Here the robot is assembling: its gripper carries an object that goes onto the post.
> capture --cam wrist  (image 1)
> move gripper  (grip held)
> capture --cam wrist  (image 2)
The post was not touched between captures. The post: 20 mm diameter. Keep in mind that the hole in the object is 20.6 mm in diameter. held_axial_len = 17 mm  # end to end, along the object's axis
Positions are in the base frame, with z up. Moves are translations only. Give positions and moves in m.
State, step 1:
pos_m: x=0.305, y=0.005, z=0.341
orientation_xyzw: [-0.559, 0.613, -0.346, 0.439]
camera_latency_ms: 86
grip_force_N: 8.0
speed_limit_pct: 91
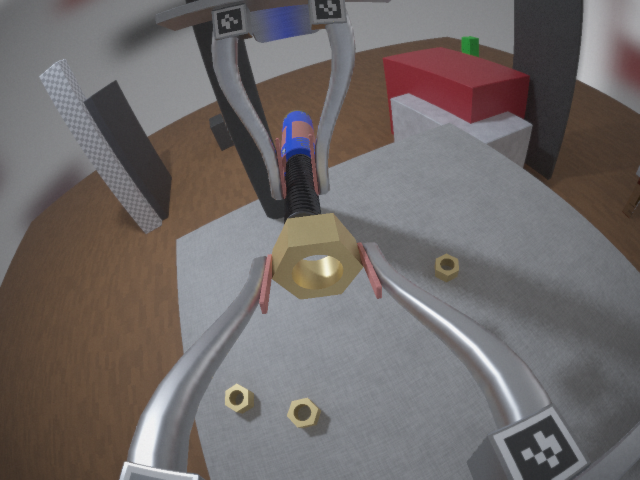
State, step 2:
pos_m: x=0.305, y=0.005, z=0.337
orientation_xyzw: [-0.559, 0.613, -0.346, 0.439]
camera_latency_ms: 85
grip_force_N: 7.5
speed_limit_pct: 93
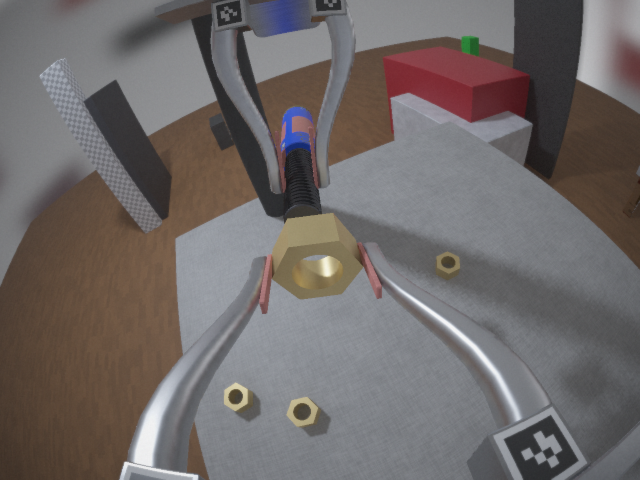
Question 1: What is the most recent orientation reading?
[-0.559, 0.613, -0.346, 0.439]

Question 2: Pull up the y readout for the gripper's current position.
0.005
